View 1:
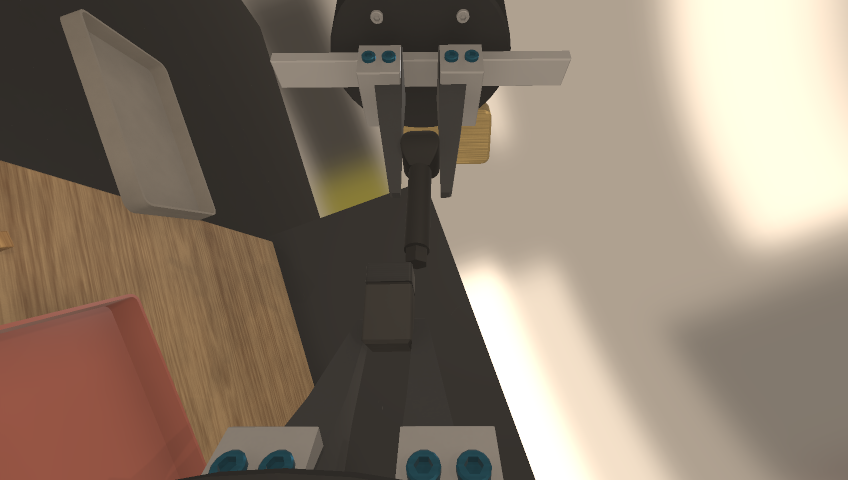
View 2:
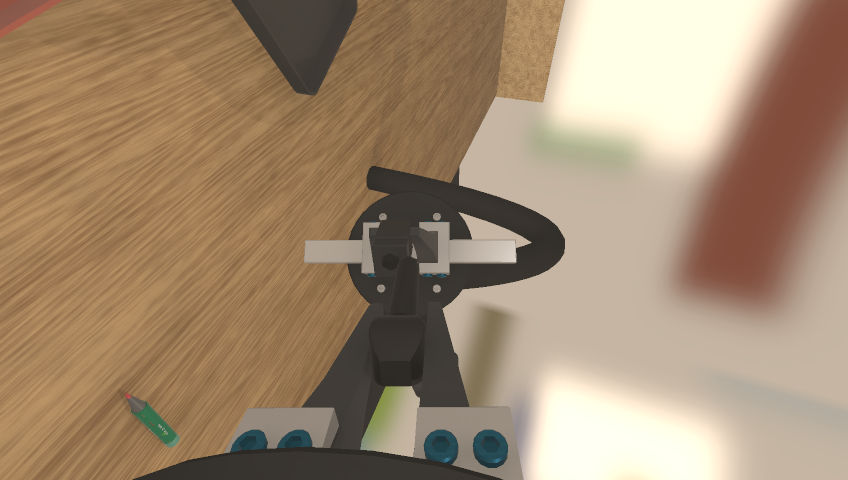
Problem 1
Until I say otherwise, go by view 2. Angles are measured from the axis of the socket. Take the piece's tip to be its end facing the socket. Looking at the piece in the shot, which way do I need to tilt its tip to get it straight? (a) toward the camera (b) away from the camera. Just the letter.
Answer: a

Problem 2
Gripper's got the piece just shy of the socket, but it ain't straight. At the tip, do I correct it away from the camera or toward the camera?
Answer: Toward

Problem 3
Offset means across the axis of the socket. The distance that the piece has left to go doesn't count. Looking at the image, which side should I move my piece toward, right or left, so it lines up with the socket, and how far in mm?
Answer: Left, 7.3 mm

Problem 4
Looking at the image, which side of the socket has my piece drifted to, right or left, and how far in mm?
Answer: Right, 7.3 mm

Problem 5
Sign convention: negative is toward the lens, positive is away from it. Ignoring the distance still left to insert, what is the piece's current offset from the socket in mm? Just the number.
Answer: -2.4

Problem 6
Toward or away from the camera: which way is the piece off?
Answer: Toward the camera
